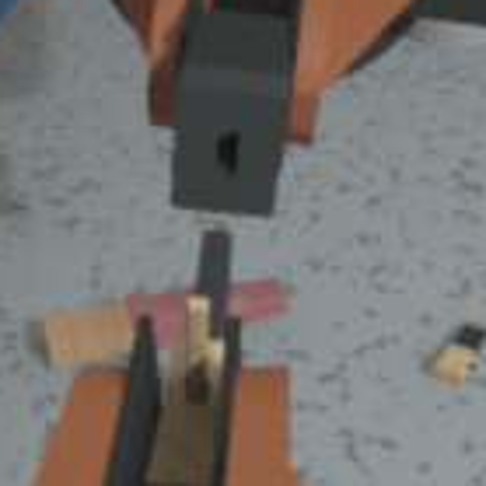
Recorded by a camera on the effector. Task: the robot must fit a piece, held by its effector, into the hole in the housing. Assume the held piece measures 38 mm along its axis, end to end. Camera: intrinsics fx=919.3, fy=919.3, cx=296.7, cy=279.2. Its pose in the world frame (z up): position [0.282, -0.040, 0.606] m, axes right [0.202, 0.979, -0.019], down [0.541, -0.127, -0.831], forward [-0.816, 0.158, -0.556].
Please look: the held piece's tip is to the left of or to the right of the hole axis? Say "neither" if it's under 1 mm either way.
neither
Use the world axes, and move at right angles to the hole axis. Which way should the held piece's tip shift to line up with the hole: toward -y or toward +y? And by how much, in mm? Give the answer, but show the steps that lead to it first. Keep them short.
Move to the right ≈ -0.5 mm, along [0.19, 0.97, -0.17]
Move further from the camera ≈ 2.8 mm, along [-0.13, -0.15, -0.98]
y: -0.5 × 0.97 + 2.8 × -0.15 = -0.9 mm
=> 0.9 mm -y
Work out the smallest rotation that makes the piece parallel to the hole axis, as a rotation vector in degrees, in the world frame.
[0, 0, 0]
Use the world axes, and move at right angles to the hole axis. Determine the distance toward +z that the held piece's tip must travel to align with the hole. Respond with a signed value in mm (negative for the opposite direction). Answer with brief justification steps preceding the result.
Move to the right ≈ -0.5 mm, along [0.19, 0.97, -0.17]
Move further from the camera ≈ 2.8 mm, along [-0.13, -0.15, -0.98]
z: -0.5 × -0.17 + 2.8 × -0.98 = -2.7 mm
=> -2.7
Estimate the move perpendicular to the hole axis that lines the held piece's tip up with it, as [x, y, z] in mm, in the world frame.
[-0.5, -0.9, -2.6]
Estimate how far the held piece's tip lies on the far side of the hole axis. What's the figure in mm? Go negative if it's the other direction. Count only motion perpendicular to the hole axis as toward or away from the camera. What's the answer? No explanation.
-2.8
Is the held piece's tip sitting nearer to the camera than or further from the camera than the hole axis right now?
nearer
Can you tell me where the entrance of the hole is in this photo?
(226, 155)
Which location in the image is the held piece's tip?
(220, 241)
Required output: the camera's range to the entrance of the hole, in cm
12.3 cm
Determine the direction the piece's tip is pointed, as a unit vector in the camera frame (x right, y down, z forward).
[0.01, -0.63, 0.77]
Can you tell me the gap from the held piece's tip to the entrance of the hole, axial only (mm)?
22.4
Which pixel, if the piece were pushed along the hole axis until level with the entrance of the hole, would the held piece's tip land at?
(232, 137)
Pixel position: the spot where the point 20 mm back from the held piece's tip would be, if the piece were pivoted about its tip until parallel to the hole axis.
(204, 369)
